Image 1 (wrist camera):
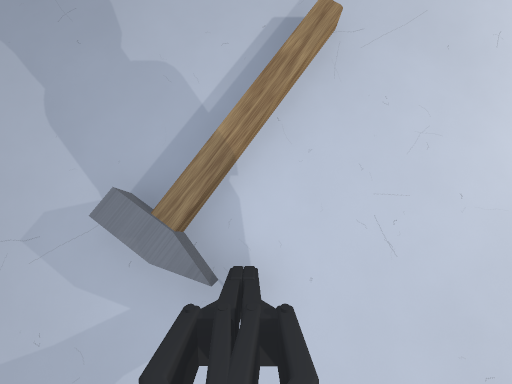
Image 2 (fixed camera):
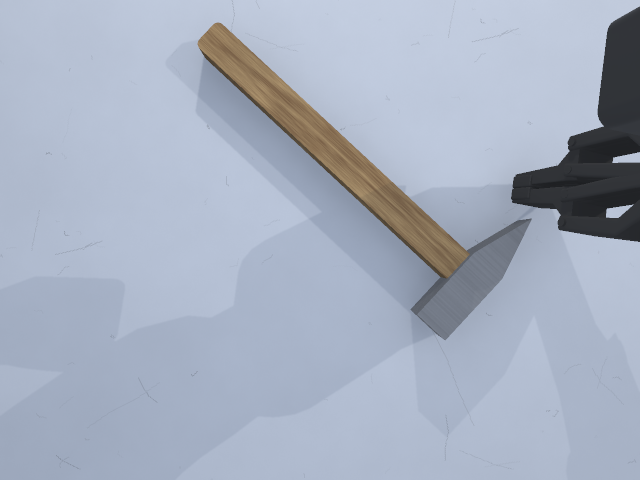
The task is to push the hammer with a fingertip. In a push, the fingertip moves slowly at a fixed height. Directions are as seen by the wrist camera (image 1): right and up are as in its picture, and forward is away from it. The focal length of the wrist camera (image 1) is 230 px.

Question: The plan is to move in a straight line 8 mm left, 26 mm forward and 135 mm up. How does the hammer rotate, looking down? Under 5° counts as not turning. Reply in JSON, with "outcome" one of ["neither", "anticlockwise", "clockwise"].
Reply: {"outcome": "anticlockwise"}

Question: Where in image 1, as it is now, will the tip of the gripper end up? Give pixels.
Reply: [235, 93]

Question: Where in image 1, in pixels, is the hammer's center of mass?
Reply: [167, 215]
